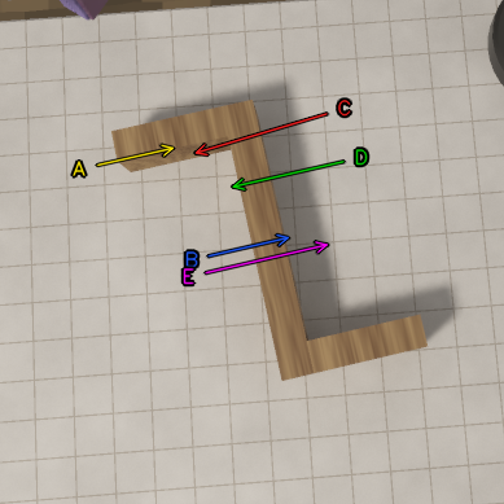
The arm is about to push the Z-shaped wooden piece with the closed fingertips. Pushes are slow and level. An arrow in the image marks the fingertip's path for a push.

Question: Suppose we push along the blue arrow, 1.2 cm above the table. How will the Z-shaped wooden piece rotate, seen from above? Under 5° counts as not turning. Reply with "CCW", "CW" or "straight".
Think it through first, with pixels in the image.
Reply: The push goes from (208, 256) to (287, 237).
In the image, it goes mostly right.
The center of mass is at (269, 240).
The push's line passes through the center of mass.
Pushing right, through the center of mass, slides it with almost no turn.
Answer: straight
